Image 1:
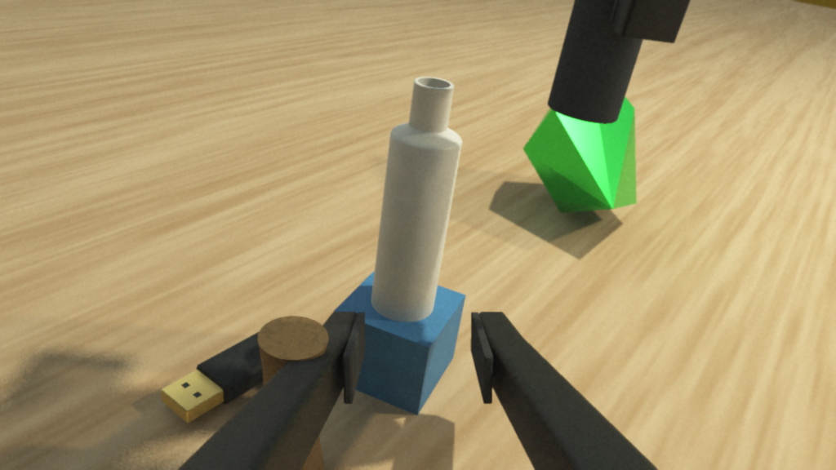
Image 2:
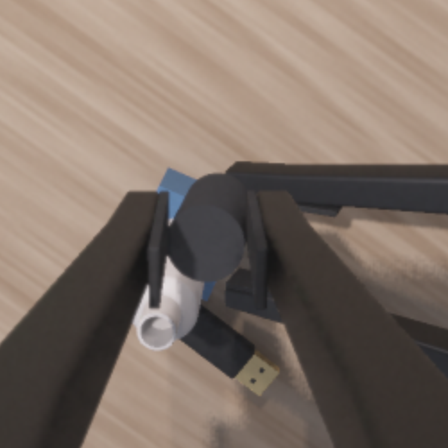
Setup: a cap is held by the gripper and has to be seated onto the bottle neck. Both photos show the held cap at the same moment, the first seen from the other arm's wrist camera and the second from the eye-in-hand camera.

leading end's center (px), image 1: (581, 112)
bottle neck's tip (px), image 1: (434, 82)
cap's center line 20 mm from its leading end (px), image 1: (607, 23)
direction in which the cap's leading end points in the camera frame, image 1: [-0.17, 0.87, 0.46]
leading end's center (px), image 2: (218, 205)
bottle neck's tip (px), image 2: (156, 332)
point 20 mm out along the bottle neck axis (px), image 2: (145, 369)
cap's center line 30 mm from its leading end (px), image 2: (205, 241)
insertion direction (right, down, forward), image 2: [0.07, -0.15, 0.99]
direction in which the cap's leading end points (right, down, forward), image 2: [0.10, -0.11, 0.99]
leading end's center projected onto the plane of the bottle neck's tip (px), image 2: (218, 203)
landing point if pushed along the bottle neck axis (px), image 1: (579, 120)

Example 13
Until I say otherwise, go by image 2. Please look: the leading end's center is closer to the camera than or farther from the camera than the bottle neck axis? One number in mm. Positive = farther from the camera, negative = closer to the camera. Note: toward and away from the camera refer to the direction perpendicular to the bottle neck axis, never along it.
-36.9

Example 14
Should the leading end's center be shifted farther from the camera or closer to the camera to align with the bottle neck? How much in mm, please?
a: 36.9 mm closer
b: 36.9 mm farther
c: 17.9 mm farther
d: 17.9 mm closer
b

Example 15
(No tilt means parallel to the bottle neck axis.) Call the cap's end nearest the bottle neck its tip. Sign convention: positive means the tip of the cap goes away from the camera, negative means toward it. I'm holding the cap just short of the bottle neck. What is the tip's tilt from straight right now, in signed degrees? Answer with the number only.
2

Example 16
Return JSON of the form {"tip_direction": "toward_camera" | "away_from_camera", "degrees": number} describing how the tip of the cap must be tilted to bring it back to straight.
{"tip_direction": "toward_camera", "degrees": 2}

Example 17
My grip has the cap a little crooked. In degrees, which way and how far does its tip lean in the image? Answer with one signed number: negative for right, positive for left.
-2°

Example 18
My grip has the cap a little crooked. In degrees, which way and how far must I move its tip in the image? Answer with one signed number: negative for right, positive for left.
2°

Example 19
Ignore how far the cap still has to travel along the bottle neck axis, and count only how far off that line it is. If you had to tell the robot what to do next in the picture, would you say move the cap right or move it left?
I'd say move it left.

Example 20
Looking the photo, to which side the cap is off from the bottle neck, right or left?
Right

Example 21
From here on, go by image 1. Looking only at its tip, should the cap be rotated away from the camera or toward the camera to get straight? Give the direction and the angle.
Away from the camera, 2°

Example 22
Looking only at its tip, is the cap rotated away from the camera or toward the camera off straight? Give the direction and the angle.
Toward the camera, 2°

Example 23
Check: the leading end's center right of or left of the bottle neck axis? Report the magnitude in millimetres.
right, 36.2 mm

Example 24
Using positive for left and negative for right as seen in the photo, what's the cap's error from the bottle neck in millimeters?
-36.2 mm
